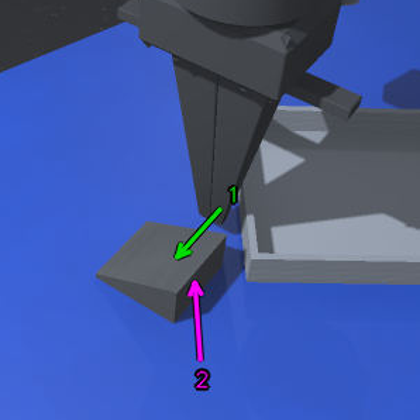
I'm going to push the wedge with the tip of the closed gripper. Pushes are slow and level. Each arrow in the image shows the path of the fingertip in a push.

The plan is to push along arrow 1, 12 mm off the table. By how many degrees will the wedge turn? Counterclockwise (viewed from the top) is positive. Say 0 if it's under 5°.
0
